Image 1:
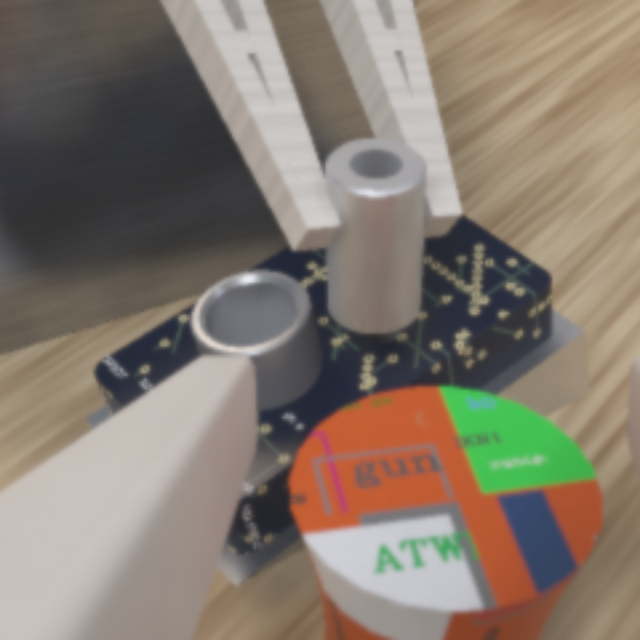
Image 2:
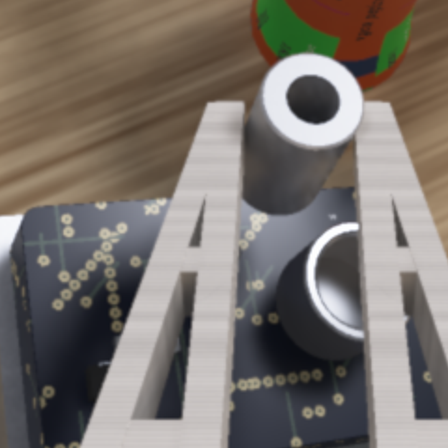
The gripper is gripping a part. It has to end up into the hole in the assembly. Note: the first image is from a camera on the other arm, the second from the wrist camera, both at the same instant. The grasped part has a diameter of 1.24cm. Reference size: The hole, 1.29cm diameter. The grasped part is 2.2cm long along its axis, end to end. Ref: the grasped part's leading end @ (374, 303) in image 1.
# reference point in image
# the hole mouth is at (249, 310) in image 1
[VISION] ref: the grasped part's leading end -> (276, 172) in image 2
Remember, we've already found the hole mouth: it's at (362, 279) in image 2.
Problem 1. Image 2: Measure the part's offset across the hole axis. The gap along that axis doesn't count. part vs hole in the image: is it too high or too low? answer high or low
high
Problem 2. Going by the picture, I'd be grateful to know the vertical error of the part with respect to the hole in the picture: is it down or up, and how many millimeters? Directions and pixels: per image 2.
Up, 12.3 mm
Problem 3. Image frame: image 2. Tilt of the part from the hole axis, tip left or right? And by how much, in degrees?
9° right
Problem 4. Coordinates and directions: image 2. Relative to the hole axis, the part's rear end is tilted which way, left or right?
Left
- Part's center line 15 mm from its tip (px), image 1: (375, 212)
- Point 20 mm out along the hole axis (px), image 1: (219, 199)
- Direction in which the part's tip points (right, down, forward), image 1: [-0.04, 0.76, 0.65]
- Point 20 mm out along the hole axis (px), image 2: (430, 232)
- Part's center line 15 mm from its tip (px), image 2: (300, 125)
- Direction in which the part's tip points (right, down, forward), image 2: [-0.21, 0.41, 0.89]
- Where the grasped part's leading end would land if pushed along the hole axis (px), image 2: (267, 181)
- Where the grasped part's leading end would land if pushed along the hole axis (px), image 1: (377, 322)
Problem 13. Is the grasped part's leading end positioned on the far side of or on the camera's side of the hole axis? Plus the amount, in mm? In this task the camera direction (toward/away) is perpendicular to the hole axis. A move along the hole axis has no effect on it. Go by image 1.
8.0 mm to the camera's side
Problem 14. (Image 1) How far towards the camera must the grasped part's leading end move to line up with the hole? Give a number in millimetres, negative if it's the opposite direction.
-8.0
